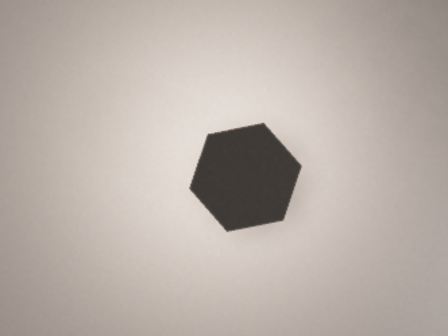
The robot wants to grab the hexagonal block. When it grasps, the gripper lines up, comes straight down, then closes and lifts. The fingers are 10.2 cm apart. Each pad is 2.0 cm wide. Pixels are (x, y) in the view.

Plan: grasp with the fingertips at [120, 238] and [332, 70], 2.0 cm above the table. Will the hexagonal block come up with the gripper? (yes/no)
yes
